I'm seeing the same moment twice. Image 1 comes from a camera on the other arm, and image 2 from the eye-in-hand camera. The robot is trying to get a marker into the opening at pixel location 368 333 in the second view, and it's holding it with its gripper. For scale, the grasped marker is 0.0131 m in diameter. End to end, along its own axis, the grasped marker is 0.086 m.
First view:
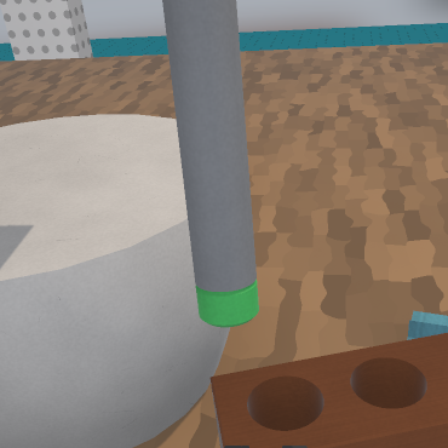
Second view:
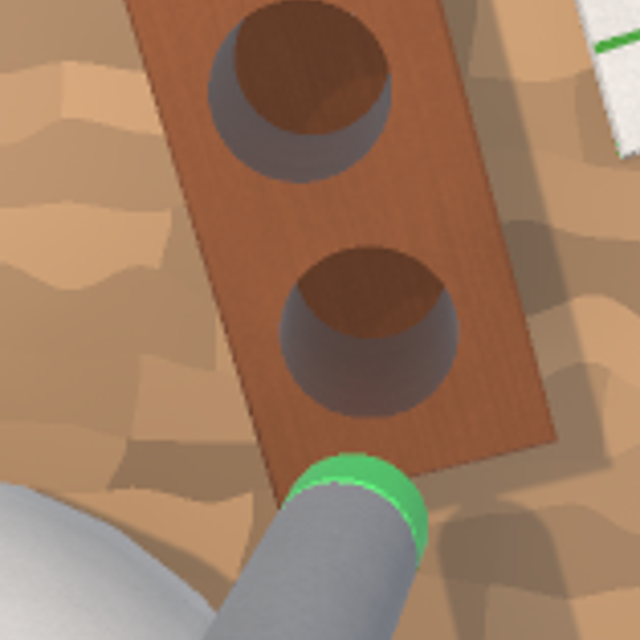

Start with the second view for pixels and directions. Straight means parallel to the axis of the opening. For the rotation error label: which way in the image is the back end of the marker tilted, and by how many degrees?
Left, 9°
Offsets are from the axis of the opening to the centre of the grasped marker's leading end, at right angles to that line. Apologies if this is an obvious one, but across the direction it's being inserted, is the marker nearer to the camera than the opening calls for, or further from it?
further
